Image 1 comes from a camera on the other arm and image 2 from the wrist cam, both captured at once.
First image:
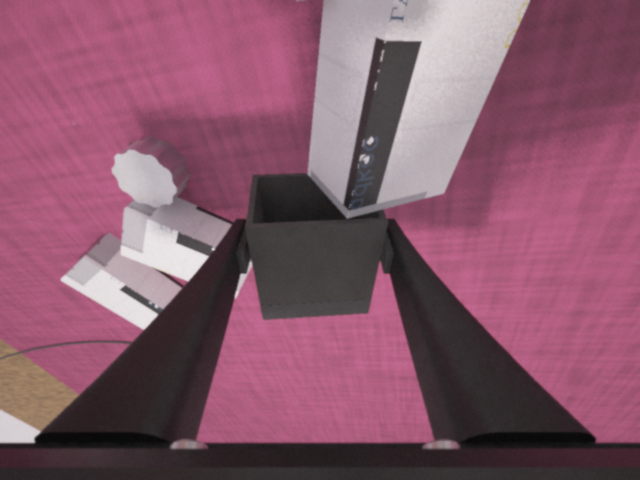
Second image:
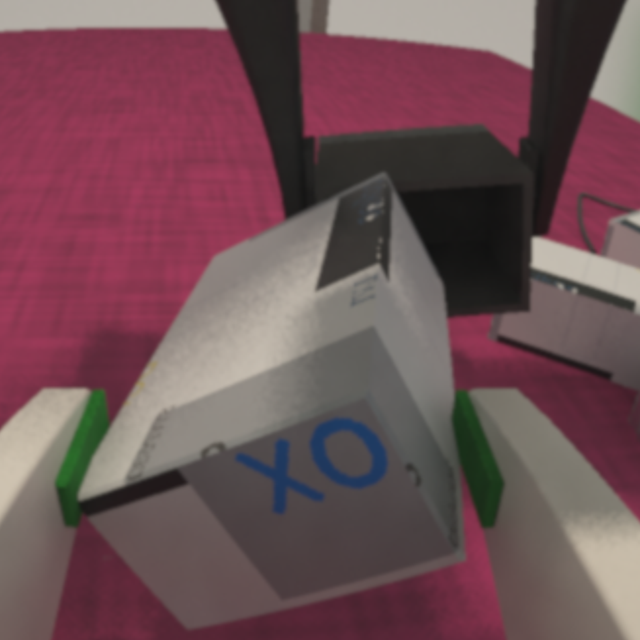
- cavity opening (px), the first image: x=314, y=196
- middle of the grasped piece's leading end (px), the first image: x=375, y=185
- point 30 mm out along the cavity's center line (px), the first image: x=314, y=105
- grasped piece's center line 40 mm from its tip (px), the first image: x=411, y=48
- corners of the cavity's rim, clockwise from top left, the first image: x=257, y=177, x=364, y=173, x=380, y=218, x=252, y=223
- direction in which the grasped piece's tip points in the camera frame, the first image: [-0.10, 0.74, 0.66]
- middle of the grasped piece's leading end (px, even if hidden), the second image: x=327, y=268
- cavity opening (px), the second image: x=429, y=252
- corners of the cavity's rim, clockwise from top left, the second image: x=325, y=197, x=523, y=183, x=521, y=304, x=337, y=318
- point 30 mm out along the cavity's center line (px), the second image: x=451, y=319
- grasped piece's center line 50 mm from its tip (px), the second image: x=292, y=414
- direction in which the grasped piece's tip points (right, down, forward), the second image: [0.18, -0.47, 0.86]
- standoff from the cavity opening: 3 mm
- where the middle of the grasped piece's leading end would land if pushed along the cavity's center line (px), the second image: x=328, y=262
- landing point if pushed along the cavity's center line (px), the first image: x=373, y=193
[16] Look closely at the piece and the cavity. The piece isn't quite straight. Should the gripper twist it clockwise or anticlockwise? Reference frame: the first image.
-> clockwise
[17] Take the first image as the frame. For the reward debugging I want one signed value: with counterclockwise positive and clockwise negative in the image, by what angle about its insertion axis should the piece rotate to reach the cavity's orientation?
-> -23°
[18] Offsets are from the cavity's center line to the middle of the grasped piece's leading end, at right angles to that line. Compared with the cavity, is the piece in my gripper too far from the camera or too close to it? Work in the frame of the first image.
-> It's too far from the camera.
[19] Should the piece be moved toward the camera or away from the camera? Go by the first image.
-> toward the camera
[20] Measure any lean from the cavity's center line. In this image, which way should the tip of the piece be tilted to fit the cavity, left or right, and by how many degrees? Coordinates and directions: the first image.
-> Right, 5 degrees
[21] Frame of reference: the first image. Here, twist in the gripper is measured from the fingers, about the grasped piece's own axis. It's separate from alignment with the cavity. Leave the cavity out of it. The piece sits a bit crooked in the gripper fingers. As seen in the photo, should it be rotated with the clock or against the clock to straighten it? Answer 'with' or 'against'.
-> with
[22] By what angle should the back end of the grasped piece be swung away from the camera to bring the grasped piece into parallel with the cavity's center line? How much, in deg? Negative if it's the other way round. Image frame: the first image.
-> -1
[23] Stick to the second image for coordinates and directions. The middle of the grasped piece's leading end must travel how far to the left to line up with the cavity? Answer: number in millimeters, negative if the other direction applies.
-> -21
